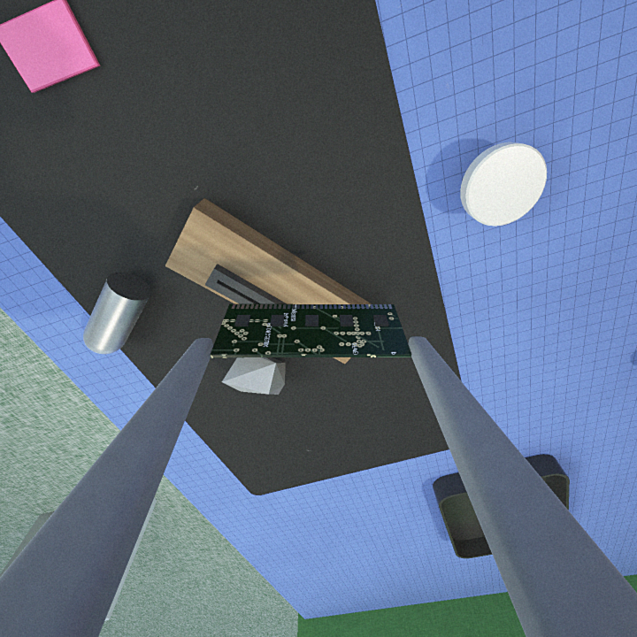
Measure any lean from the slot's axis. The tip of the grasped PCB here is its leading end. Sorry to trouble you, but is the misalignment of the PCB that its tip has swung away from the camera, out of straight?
No

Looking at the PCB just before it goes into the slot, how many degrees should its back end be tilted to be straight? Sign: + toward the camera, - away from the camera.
+3°

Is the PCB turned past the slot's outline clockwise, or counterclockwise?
counterclockwise

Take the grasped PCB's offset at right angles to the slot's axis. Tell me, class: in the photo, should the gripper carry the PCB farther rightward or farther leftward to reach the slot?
It should carry it farther leftward.

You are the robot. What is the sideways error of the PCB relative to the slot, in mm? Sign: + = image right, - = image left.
+19 mm

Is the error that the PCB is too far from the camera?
No

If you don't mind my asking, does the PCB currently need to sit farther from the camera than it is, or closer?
farther

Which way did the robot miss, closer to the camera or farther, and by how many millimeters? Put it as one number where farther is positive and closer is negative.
-32 mm
